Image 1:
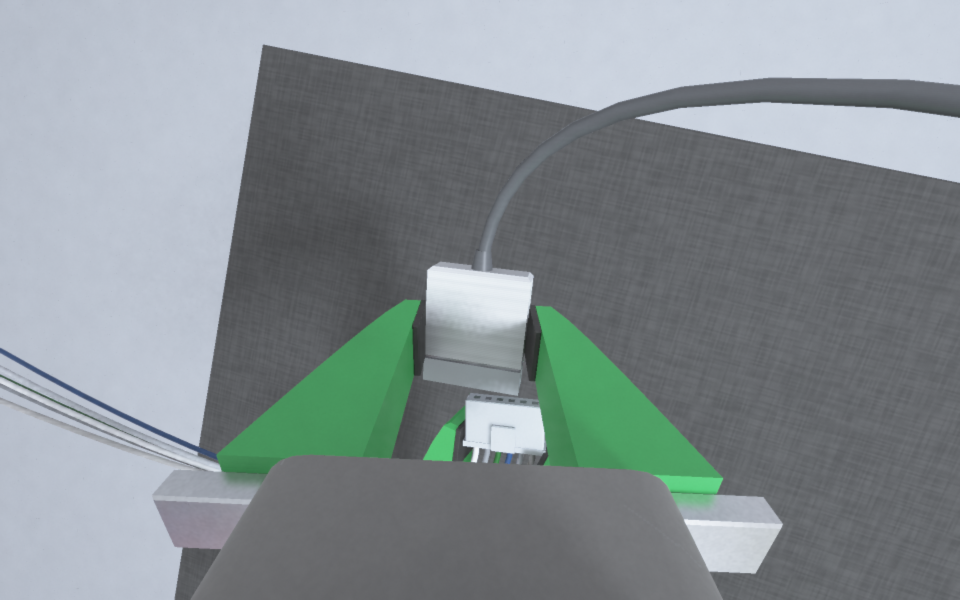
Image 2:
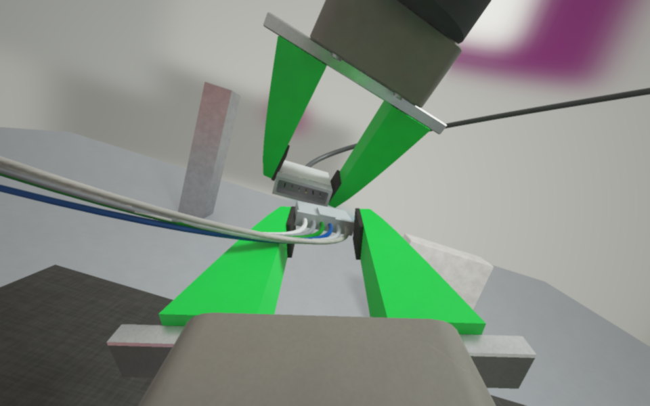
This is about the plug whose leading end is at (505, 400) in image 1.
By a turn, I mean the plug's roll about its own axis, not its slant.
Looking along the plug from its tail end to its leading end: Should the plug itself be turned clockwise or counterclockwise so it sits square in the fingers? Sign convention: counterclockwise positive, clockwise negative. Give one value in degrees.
14
